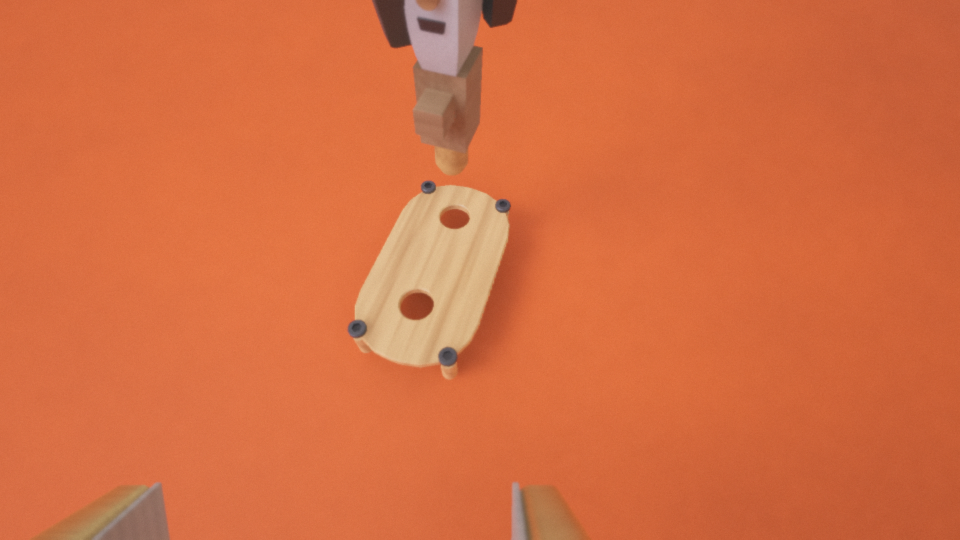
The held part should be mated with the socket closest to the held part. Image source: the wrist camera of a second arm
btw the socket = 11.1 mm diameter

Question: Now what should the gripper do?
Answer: It's lined up and straight, so push it straight in.

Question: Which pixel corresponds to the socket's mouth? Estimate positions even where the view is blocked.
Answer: (454, 216)

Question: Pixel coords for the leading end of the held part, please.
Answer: (452, 167)

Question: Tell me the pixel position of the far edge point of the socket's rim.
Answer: (454, 204)

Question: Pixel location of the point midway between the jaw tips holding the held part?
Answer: (449, 31)

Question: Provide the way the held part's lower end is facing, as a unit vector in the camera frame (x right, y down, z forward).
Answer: [-0.03, 0.53, 0.85]

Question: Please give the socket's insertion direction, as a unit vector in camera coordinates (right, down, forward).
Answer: [-0.02, 0.52, 0.85]

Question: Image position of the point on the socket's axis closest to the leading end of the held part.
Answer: (452, 167)

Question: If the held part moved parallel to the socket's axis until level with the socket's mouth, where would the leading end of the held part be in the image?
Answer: (454, 216)
